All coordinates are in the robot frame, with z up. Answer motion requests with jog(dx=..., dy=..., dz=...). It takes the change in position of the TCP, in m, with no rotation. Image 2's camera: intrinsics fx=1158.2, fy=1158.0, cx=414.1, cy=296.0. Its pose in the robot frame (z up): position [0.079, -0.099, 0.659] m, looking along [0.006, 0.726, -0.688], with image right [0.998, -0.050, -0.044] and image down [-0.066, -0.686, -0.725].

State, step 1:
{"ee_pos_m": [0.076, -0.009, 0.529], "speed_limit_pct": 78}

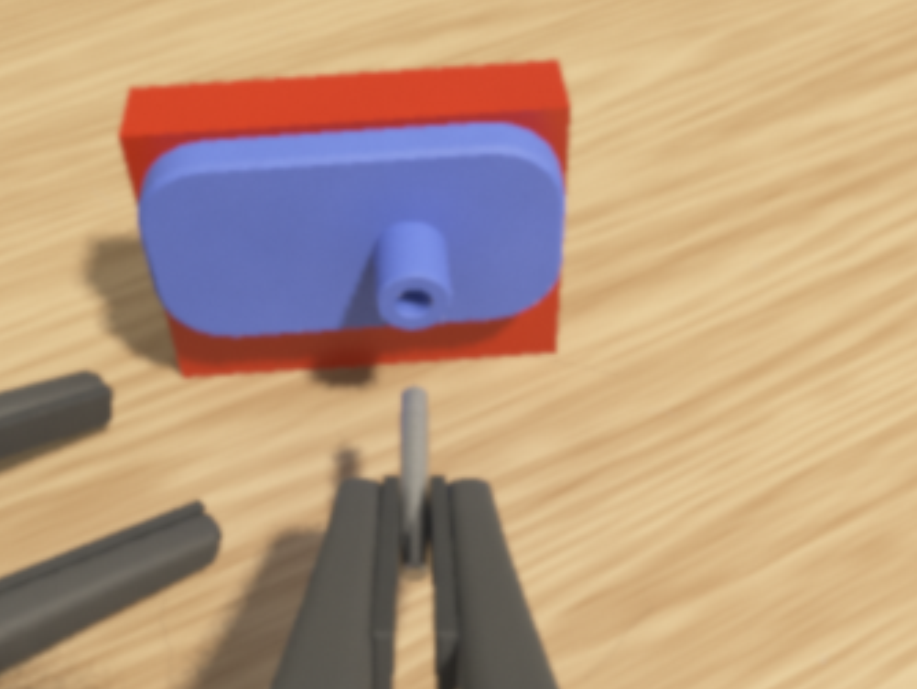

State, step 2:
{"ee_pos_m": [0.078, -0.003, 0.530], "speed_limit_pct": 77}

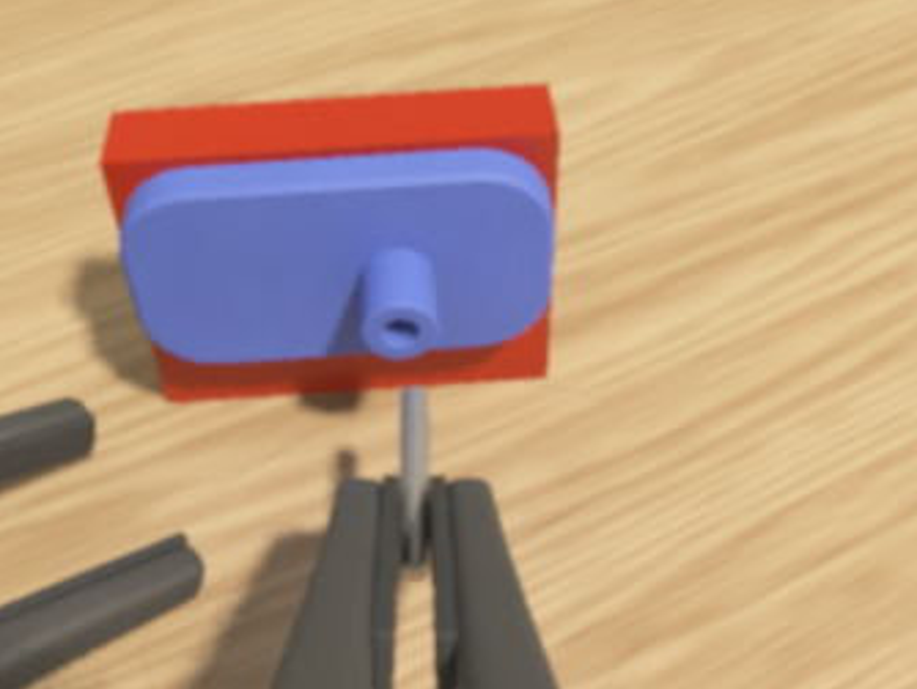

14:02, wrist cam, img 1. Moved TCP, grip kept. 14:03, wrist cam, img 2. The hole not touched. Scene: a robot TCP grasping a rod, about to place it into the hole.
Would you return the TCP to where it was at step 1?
jog(dx=-0.002, dy=-0.006, dz=-0.001)

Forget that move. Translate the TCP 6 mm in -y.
jog(dx=0.000, dy=-0.006, dz=0.000)
